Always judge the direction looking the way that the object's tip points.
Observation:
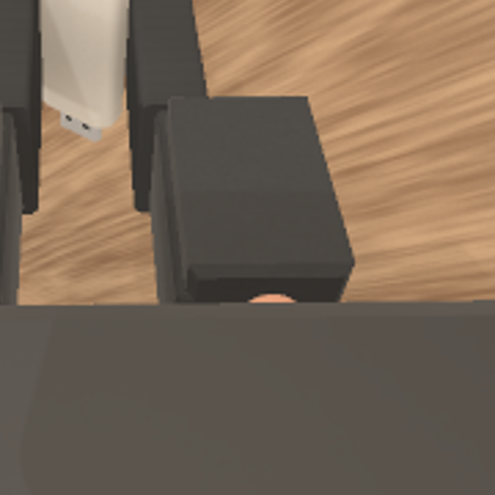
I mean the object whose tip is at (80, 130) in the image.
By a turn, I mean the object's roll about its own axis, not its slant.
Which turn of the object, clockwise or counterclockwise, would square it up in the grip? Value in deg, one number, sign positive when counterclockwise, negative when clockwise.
+31
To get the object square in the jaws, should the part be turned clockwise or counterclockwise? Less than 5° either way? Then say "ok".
counterclockwise
